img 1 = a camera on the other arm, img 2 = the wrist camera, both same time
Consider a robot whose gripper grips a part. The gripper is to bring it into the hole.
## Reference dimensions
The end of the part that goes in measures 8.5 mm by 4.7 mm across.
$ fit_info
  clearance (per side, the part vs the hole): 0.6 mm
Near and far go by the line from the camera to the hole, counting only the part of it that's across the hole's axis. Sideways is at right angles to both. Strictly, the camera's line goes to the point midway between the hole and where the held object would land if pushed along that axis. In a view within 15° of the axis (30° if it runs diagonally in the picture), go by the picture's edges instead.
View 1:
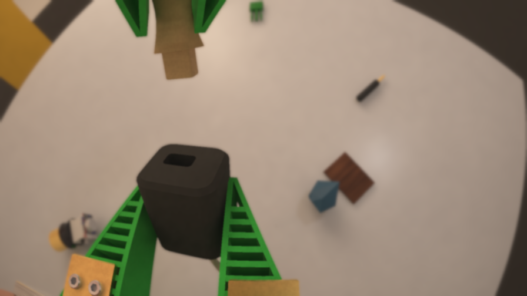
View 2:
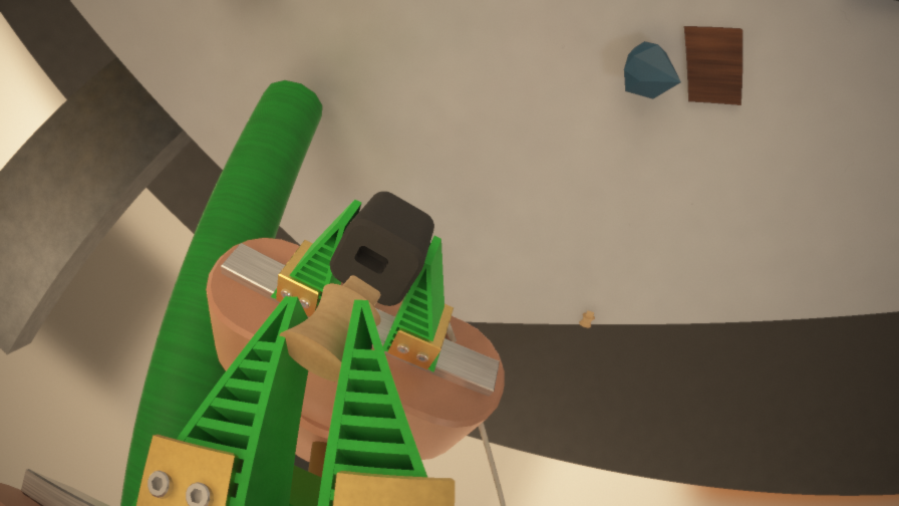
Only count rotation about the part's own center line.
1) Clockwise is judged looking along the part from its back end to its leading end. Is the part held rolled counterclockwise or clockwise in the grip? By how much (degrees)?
31° clockwise
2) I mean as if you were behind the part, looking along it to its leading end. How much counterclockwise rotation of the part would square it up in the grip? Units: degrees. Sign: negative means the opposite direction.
31
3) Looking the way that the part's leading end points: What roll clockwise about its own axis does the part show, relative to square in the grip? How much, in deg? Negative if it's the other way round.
31
